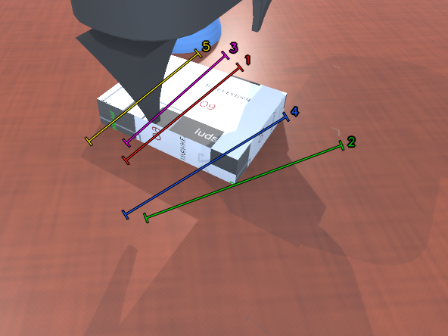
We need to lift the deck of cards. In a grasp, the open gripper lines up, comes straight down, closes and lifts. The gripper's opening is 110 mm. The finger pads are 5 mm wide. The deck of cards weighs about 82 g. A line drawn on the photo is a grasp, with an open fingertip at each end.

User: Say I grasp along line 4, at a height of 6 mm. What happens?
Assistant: It slips out as the fingers close.
